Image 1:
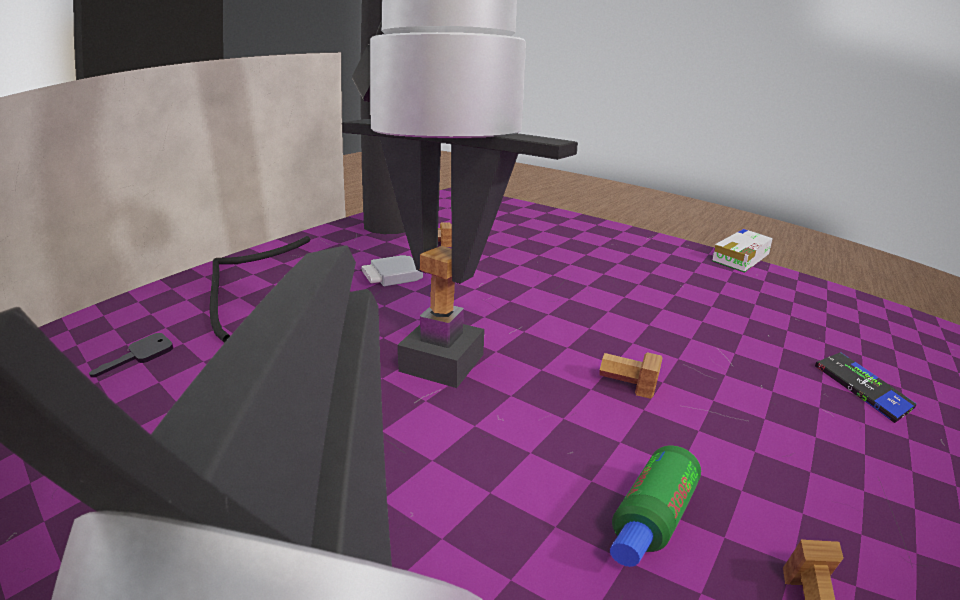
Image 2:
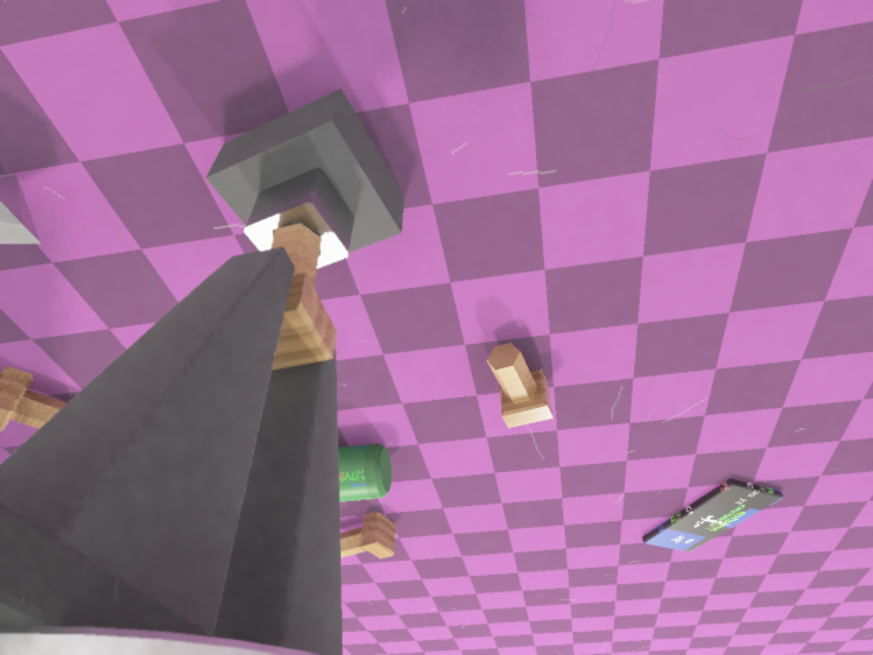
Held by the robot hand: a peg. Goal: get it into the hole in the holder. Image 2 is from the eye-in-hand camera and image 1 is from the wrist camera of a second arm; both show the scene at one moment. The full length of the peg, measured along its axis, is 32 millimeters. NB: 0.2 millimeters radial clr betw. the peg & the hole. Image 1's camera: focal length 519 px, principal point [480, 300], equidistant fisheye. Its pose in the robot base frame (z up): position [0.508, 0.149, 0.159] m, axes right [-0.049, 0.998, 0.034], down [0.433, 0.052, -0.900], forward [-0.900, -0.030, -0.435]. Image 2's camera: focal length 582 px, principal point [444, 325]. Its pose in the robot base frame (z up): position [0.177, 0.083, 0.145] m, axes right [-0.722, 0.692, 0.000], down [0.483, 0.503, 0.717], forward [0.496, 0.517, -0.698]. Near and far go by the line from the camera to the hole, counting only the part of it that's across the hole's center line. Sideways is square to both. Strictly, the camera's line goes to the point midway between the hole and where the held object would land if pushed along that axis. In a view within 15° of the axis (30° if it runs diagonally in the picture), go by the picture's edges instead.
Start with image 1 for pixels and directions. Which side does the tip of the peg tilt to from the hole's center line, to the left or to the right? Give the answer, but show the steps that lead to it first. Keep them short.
Tip at [441, 308]
30 mm back along its center line: [444, 256]
If it were straight, that would be at [441, 256]
The difference has a component of 2.2 px to the right
At about 1.96 px/mm, that's 2.2 / 1.96 = 1.1 mm
Its rear end leans asin(1.1 / 30) = 2° that way, so its tip points to the left
=> left
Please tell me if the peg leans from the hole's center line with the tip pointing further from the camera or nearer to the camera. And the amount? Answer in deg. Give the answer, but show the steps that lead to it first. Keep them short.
If it were straight, the peg would be seen about 63° from end-on
It's seen about 64° from end-on
Its rear end leans 64 - 63 = 1° further from the camera, so its tip points nearer to the camera
=> nearer, 1°
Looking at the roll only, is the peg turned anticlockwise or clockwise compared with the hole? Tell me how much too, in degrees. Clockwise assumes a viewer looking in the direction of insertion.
clockwise, 11°
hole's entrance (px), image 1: [442, 312]
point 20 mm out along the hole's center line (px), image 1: [442, 277]
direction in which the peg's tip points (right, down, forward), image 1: [-0.07, 0.91, 0.42]
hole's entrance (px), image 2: [297, 242]
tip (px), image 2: [297, 243]
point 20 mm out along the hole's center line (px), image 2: [280, 299]
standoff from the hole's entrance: 1.4 mm
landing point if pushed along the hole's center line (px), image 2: [298, 240]
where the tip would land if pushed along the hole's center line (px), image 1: [441, 311]
